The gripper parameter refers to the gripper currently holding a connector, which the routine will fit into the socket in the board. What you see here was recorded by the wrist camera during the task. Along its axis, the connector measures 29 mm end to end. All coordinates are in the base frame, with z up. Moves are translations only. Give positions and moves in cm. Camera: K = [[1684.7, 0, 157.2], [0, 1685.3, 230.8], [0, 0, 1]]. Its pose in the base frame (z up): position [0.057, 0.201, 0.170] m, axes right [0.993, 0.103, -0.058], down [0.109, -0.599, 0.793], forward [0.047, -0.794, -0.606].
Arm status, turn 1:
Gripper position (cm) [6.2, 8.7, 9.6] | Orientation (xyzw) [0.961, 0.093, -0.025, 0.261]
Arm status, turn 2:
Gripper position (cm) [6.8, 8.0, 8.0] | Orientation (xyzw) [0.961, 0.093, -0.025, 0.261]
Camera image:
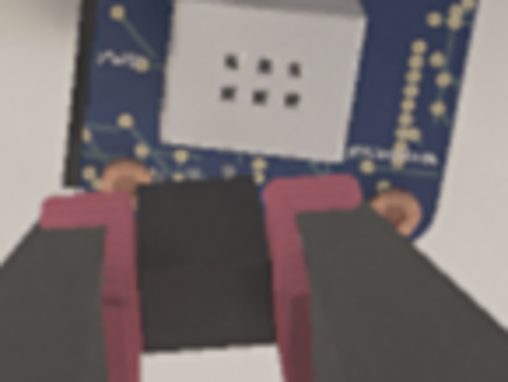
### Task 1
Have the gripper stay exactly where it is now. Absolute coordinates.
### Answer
[6.8, 8.0, 8.0]
